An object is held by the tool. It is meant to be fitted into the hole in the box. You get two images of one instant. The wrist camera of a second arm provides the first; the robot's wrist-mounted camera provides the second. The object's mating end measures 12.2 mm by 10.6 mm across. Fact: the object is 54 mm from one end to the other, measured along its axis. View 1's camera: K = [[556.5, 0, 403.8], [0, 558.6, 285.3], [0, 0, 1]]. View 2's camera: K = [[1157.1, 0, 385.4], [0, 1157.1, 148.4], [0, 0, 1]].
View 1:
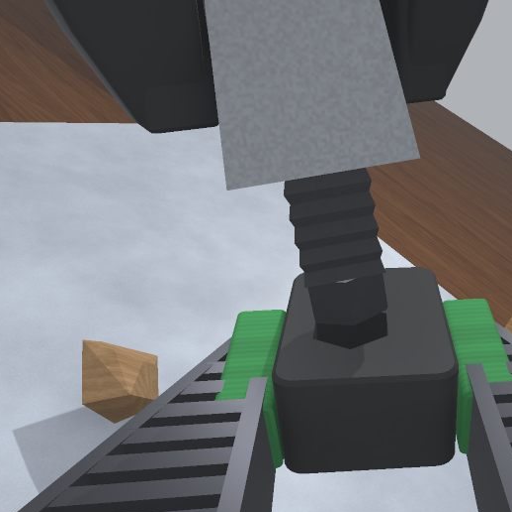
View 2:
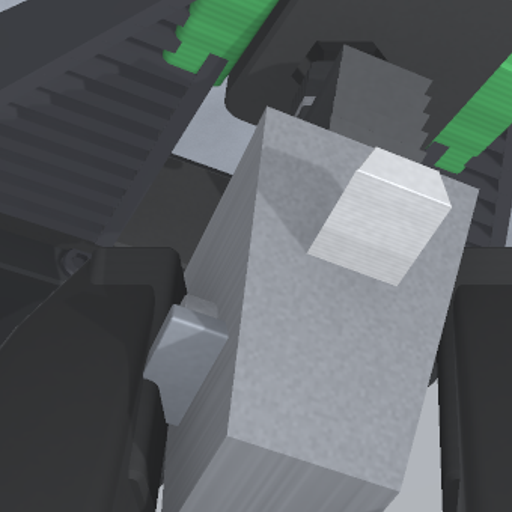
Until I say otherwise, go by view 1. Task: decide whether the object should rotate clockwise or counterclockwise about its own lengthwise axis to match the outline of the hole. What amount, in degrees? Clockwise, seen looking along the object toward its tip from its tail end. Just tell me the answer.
Clockwise, 6 degrees
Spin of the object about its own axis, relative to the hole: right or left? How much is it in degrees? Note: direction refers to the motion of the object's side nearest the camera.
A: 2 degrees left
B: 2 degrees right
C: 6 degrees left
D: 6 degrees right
D
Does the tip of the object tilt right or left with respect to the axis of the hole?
Right
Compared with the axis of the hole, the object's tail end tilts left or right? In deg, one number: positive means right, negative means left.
-6
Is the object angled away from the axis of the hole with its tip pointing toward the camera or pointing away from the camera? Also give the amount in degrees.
Toward, 4 degrees
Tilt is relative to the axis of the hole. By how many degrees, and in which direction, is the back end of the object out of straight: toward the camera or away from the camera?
4°, away from the camera
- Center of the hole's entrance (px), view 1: (351, 325)
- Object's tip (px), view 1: (350, 307)
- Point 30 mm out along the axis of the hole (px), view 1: (338, 122)
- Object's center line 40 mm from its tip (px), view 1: (293, 8)
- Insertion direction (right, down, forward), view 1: [0.01, 0.88, 0.47]
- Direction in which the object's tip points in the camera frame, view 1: [0.13, 0.90, 0.41]
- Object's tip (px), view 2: (345, 96)
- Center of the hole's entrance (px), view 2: (345, 76)
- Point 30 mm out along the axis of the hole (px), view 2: (335, 288)
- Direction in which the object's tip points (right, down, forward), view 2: [0.08, -0.65, 0.76]
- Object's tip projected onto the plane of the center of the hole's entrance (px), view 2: (346, 77)
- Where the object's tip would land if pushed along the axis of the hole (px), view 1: (351, 325)
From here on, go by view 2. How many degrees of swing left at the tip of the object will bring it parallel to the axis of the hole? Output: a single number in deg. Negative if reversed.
4
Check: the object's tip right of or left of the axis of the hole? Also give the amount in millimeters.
Right, 0.1 mm
